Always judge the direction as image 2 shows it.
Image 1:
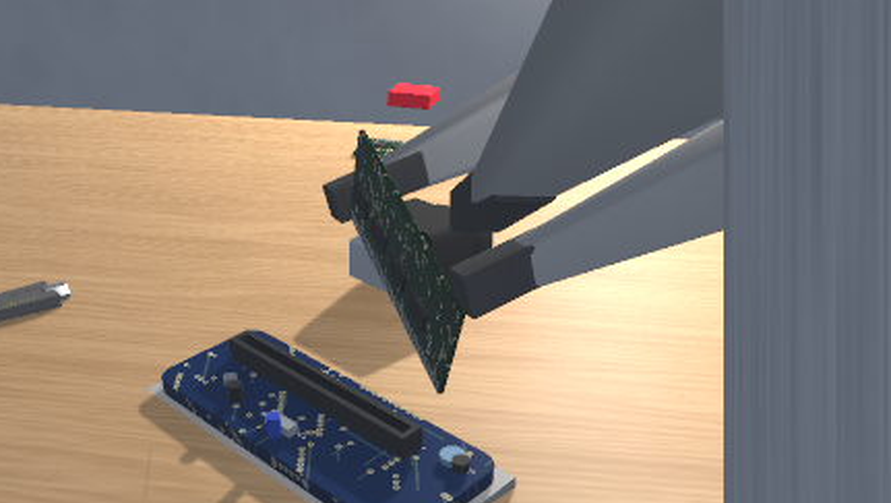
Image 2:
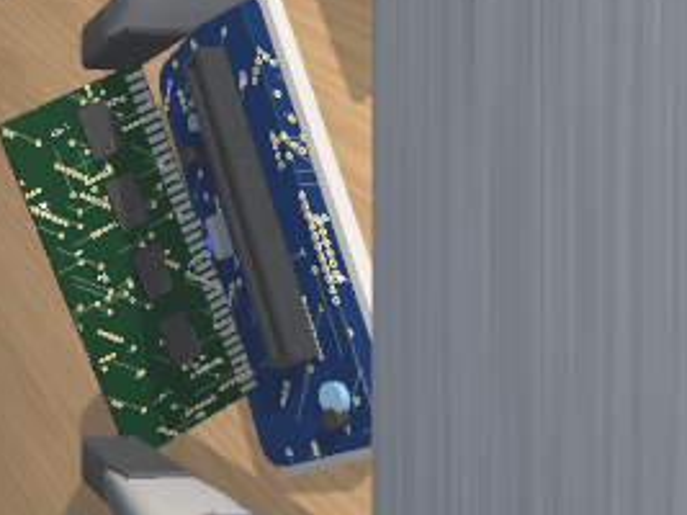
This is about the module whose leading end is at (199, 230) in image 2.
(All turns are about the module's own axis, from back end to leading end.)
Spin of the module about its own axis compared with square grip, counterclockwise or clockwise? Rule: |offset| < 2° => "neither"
clockwise
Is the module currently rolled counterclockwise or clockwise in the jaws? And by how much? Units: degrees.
clockwise, 4°
